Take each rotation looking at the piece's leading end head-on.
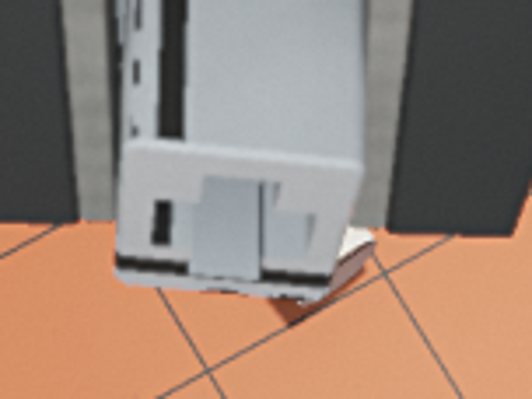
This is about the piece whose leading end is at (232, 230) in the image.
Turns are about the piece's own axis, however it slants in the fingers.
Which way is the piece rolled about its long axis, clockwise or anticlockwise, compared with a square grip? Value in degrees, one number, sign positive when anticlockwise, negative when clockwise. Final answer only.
-6
